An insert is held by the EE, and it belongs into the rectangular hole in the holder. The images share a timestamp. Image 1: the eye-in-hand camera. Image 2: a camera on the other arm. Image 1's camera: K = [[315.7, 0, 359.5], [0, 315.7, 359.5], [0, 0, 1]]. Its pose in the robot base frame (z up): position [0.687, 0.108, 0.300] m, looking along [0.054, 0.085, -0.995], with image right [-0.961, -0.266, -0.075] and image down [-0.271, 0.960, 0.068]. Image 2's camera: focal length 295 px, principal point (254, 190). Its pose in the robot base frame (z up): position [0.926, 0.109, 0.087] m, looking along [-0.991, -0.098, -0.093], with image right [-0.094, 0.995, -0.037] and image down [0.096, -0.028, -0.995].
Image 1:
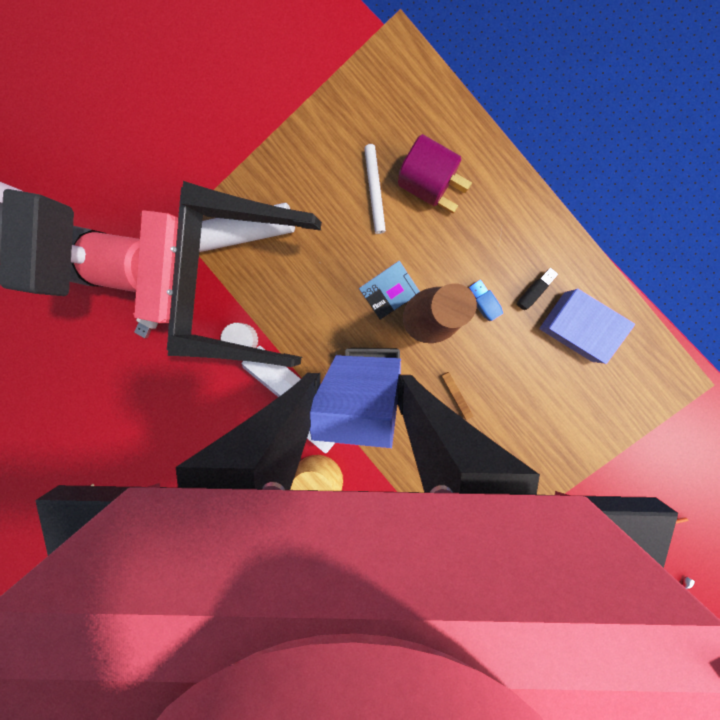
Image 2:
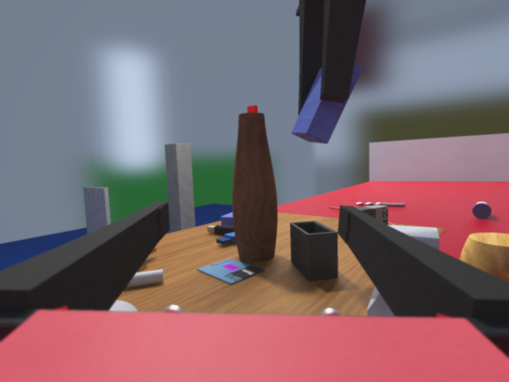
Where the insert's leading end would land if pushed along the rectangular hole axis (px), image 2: (309, 227)
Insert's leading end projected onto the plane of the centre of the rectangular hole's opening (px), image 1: (372, 360)
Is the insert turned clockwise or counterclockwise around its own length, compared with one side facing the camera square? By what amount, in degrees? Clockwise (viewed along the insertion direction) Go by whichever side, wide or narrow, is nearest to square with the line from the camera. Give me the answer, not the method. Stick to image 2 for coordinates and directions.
Counterclockwise, 17.4°
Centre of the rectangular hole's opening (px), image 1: (372, 363)
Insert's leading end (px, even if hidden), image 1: (368, 368)
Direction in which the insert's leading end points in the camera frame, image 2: [-0.40, 0.91, 0.12]
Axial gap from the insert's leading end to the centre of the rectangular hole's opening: 70 mm
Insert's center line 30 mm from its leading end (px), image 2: (324, 102)
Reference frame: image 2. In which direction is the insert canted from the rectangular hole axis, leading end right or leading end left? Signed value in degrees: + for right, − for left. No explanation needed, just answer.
-25.8
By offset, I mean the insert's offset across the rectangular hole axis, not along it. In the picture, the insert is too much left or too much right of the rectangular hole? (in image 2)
Too much left
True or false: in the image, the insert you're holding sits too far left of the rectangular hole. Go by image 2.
True
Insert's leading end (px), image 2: (307, 138)
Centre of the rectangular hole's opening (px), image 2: (311, 226)
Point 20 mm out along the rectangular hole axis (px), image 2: (311, 202)
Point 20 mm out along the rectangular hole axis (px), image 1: (371, 365)
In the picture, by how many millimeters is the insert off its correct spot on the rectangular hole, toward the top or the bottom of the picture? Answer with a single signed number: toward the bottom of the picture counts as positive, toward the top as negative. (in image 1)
-2 mm
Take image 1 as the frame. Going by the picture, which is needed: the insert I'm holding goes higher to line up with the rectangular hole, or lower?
lower
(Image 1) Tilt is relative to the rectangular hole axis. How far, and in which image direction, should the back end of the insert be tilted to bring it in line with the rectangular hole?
6.6° to the right
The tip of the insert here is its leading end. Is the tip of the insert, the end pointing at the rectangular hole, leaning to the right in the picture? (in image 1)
Yes
